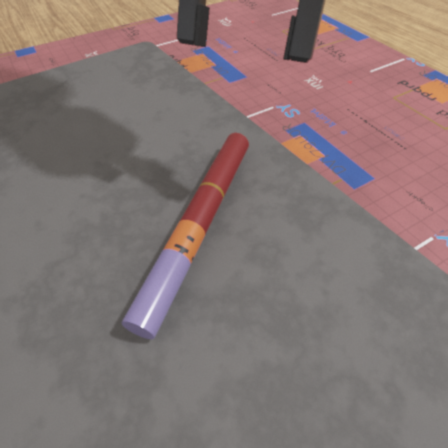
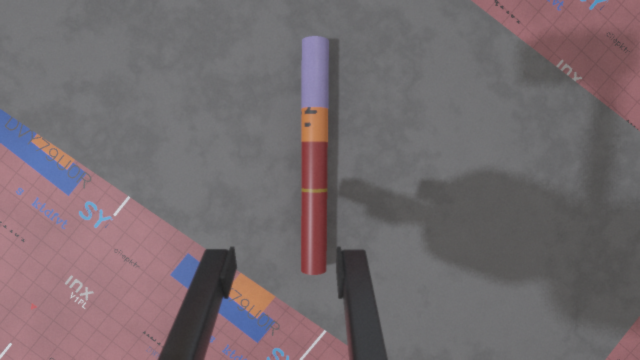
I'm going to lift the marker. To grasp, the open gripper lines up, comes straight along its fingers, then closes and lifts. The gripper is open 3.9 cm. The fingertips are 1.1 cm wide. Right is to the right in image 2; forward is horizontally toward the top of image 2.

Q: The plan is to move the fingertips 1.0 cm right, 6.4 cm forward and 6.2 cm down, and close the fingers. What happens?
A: The fingers miss it, and close on air.

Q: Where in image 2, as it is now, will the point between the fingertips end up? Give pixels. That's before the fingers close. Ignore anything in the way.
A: [312, 112]
